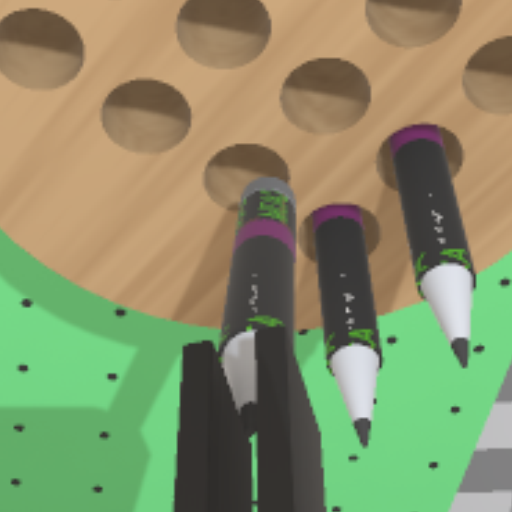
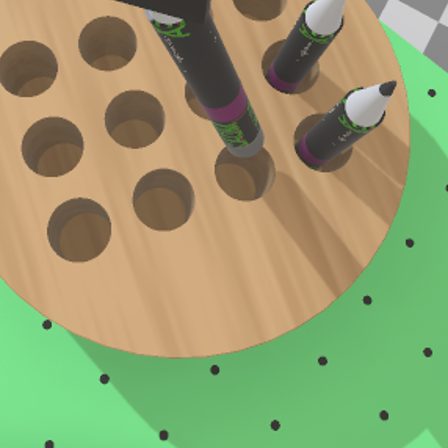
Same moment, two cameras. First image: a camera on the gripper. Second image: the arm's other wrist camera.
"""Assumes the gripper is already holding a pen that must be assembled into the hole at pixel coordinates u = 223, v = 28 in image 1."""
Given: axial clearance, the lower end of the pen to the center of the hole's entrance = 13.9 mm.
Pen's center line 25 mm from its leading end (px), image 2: [227, 105]
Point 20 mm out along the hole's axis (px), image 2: [135, 100]
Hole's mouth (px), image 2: [135, 118]
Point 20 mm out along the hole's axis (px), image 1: [224, 85]
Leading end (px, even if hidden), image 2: [245, 140]

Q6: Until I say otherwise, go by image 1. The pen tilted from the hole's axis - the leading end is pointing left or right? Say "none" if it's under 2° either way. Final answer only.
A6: Right

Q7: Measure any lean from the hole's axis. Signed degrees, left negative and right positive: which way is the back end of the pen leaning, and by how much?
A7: -2.8°

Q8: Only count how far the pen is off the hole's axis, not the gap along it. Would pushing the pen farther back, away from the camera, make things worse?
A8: Yes

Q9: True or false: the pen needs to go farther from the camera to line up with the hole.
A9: False
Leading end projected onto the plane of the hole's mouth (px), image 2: [238, 150]
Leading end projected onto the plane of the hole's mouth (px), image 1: [265, 160]
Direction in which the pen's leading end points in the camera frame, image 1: [0.04, -0.33, 0.94]

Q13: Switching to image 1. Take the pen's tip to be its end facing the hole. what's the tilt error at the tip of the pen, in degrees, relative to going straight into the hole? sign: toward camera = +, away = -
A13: -20.5°
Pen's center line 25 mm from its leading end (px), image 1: [264, 243]
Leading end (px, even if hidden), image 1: [268, 201]
